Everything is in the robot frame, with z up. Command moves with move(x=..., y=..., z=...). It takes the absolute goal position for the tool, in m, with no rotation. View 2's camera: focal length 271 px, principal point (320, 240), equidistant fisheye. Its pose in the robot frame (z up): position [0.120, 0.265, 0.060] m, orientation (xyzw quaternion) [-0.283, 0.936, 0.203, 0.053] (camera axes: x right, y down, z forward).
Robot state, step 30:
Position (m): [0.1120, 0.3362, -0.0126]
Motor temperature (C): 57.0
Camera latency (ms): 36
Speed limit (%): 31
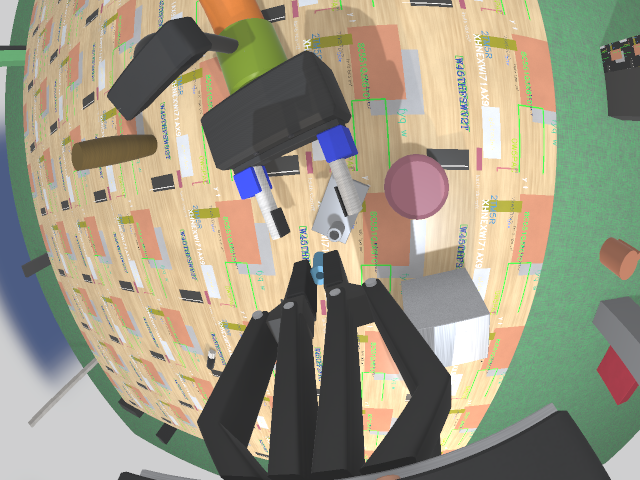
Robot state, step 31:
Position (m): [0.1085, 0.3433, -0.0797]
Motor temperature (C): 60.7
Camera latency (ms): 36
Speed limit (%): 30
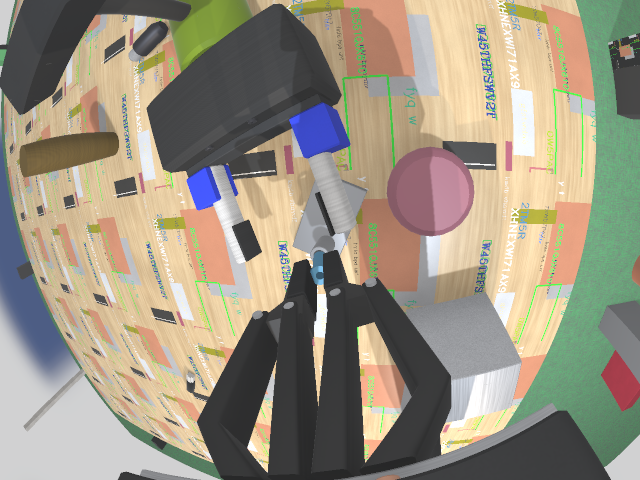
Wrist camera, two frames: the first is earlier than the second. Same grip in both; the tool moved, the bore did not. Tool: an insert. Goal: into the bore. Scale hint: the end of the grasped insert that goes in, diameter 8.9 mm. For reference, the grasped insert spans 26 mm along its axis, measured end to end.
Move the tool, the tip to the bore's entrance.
move(x=0.1083, y=0.3511, z=-0.0965)

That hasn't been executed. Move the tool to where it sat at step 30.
move(x=0.1120, y=0.3362, z=-0.0126)
